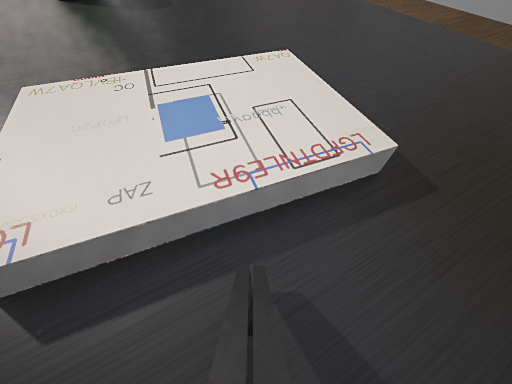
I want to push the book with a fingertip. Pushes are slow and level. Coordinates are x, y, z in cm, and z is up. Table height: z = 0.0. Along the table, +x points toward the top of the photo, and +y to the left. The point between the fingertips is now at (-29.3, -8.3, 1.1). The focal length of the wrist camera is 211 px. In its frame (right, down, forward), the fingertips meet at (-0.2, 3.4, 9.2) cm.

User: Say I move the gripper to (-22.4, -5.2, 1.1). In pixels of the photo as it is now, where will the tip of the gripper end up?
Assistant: (204, 155)

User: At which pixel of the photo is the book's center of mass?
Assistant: (194, 128)

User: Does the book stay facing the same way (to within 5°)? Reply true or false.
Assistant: true

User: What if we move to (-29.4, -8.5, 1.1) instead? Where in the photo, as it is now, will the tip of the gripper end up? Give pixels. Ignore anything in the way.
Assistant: (257, 270)
